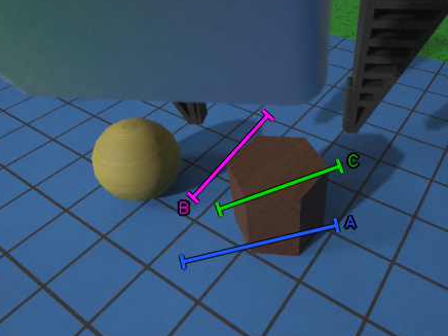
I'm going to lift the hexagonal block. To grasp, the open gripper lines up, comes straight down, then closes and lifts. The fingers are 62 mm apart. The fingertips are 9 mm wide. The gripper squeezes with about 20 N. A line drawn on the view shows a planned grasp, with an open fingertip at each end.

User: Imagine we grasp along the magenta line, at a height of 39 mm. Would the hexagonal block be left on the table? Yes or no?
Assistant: Yes
